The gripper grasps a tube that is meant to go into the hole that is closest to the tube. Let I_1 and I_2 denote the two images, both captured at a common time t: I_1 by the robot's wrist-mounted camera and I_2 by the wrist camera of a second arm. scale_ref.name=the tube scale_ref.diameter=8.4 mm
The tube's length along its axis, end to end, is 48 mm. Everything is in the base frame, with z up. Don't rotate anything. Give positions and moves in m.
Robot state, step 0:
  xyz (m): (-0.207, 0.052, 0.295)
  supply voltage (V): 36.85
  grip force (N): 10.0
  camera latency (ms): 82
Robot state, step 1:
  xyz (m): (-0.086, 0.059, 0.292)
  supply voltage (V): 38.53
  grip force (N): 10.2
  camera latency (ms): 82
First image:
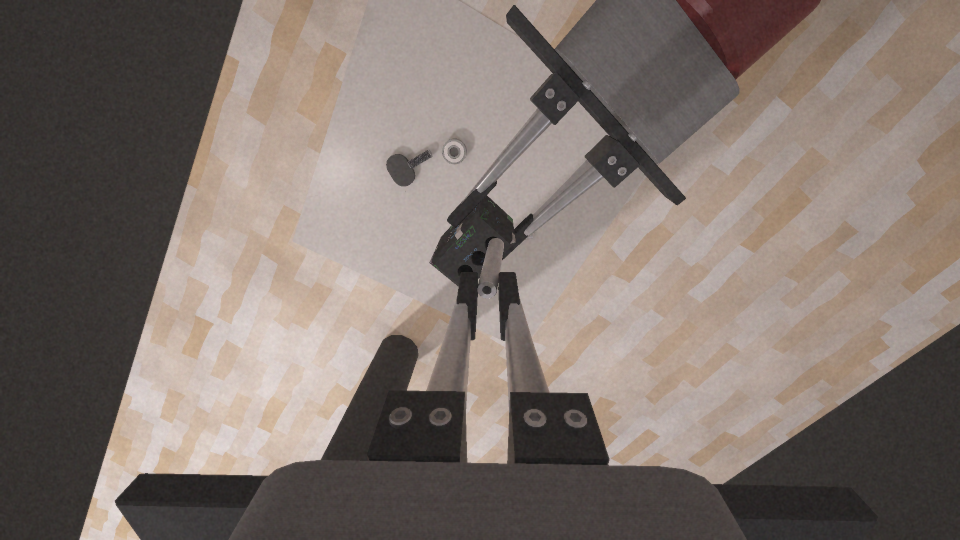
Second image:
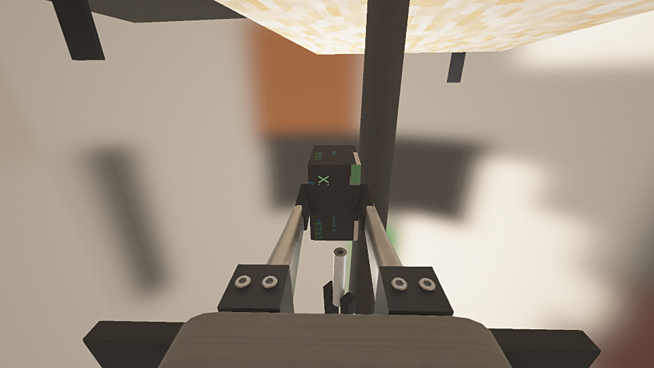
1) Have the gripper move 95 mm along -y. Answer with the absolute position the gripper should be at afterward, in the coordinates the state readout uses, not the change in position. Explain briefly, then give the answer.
Now at (-0.086, 0.059, 0.292)
Move by (0.000, -0.095, 0.000)
x: -0.086 + 0.000 = -0.086
y: 0.059 - 0.095 = -0.036
z: 0.292 + 0.000 = 0.292
=> (-0.086, -0.036, 0.292)

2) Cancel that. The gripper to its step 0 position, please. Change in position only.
(-0.121, -0.007, 0.003)
